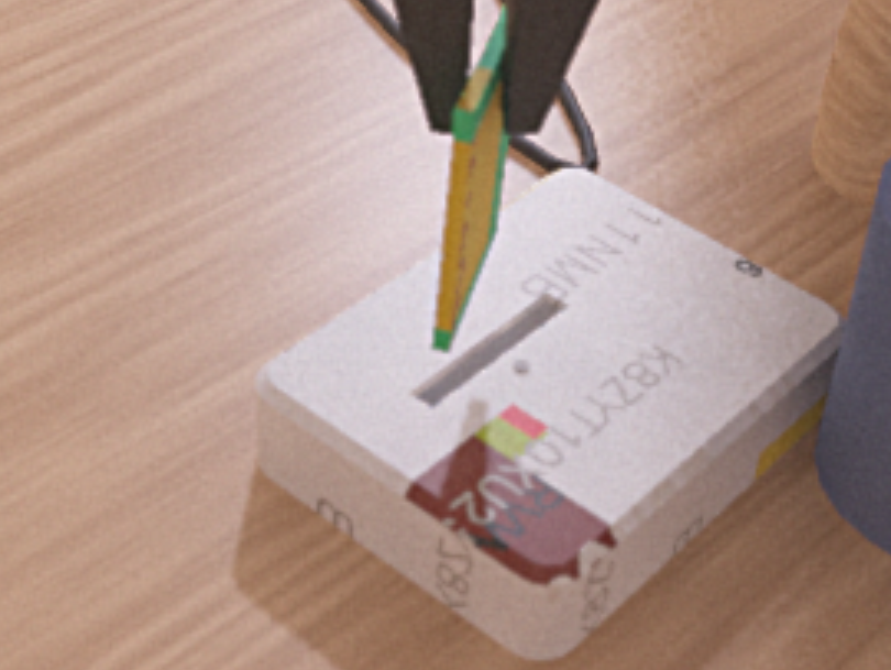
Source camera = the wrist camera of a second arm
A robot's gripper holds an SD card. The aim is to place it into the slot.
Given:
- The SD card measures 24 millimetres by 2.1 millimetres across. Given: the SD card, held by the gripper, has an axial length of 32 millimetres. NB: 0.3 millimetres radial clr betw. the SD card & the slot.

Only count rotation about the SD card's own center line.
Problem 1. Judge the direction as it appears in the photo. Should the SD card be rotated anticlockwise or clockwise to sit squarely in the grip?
Anticlockwise
